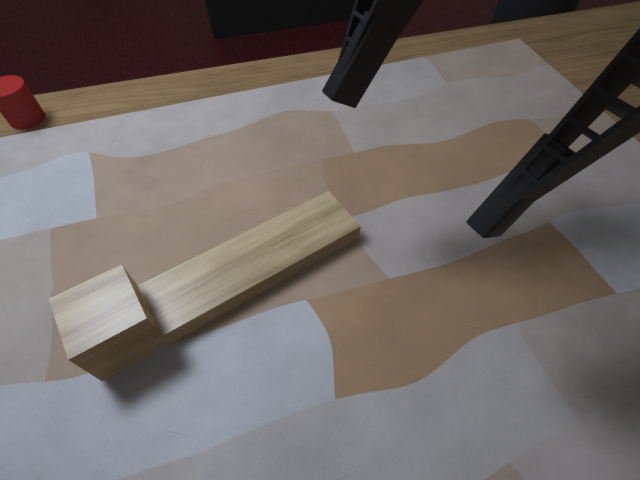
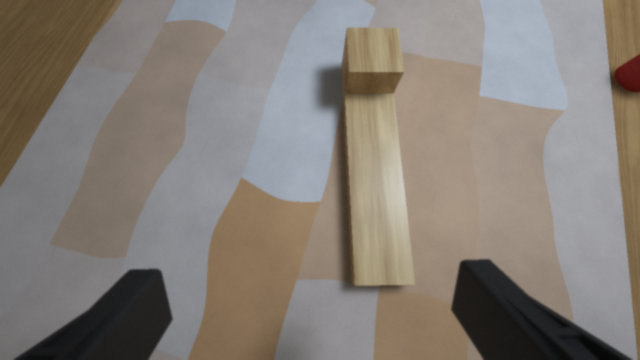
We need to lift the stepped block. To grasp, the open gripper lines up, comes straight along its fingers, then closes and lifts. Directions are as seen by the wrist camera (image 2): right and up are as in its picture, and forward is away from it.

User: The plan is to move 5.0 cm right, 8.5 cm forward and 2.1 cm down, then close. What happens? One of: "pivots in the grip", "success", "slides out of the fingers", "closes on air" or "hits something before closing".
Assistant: success

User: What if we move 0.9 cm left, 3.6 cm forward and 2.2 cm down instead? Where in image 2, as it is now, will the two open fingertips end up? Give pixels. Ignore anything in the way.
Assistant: [195, 308] and [391, 302]

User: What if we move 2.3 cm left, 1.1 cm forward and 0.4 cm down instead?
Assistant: [116, 293] and [368, 285]

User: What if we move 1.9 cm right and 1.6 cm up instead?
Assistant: [235, 239] and [519, 232]

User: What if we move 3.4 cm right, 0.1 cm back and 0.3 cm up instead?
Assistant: [287, 286] and [571, 278]

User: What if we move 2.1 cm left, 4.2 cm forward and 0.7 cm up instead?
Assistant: [175, 239] and [361, 234]

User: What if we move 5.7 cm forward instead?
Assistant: [233, 245] and [397, 241]

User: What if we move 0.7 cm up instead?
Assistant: [167, 270] and [453, 262]
